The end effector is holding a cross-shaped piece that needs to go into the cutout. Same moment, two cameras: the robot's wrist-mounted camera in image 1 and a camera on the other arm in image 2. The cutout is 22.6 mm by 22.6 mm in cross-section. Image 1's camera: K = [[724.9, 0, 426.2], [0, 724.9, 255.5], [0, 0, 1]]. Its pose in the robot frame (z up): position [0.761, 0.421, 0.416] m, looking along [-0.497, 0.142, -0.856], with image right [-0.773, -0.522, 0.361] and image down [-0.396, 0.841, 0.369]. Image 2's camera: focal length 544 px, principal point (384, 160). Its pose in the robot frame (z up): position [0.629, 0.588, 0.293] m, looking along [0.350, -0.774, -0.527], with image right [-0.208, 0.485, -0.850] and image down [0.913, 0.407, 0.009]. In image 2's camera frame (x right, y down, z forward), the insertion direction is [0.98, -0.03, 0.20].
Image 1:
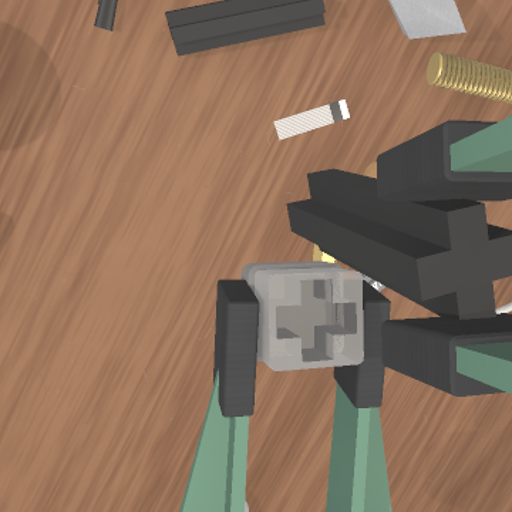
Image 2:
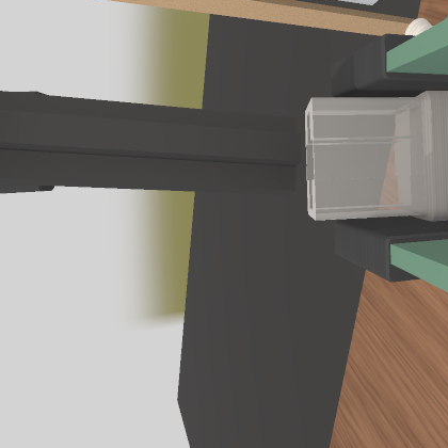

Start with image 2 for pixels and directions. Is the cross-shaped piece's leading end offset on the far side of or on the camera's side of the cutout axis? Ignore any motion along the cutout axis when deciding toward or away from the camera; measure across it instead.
far side
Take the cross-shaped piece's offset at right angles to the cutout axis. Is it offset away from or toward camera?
Away
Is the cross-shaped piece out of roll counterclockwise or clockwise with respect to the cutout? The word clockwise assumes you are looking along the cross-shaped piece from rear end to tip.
counterclockwise
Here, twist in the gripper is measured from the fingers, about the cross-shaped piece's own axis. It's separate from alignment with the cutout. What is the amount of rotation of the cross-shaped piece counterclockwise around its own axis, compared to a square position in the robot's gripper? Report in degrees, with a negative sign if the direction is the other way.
12
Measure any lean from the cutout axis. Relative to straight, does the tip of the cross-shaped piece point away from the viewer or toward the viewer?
away
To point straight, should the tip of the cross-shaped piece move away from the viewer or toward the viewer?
toward
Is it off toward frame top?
Yes
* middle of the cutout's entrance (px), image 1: (317, 320)
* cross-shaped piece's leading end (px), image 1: (326, 209)
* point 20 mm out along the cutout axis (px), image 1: (336, 328)
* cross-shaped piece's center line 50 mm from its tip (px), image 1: (404, 239)
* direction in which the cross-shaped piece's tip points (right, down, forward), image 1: [-0.45, -0.18, 0.87]
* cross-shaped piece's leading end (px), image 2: (293, 156)
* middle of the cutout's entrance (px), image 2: (309, 161)
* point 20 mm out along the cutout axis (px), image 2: (221, 163)
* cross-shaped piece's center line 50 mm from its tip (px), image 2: (100, 144)
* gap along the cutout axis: 3 mm
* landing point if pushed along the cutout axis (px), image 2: (302, 156)
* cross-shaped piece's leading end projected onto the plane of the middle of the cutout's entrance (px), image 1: (324, 209)
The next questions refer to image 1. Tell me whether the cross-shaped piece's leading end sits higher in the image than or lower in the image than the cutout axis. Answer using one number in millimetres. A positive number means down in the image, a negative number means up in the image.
-31
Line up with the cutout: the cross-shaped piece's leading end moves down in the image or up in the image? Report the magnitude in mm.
down, 31 mm
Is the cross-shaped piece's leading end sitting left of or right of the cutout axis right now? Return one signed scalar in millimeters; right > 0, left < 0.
2
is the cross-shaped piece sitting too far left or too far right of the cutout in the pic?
too far right
